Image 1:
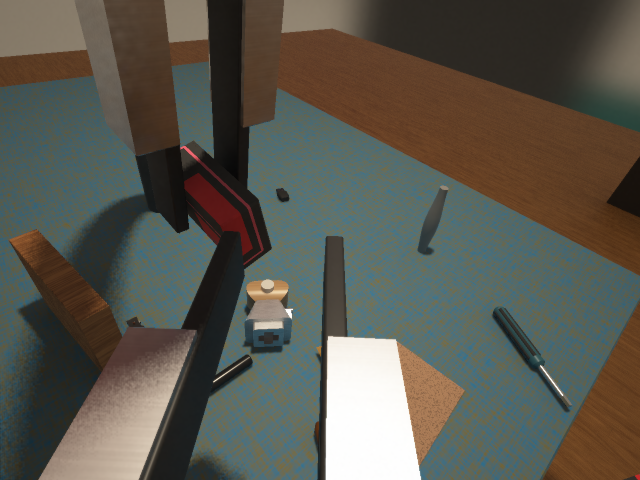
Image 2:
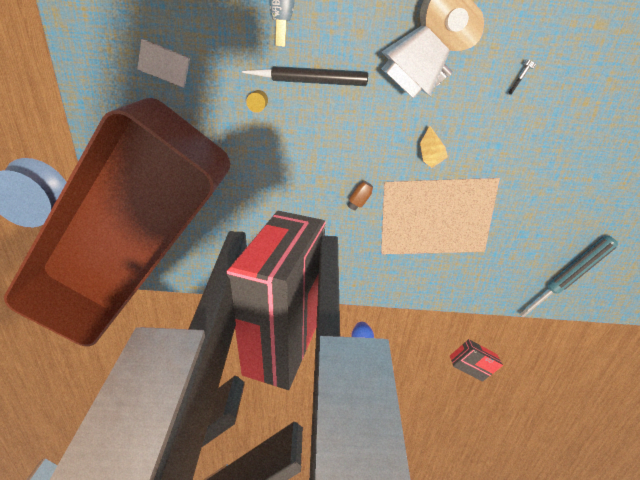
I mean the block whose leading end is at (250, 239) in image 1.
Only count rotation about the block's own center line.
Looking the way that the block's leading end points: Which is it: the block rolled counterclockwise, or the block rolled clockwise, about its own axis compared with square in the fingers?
Clockwise
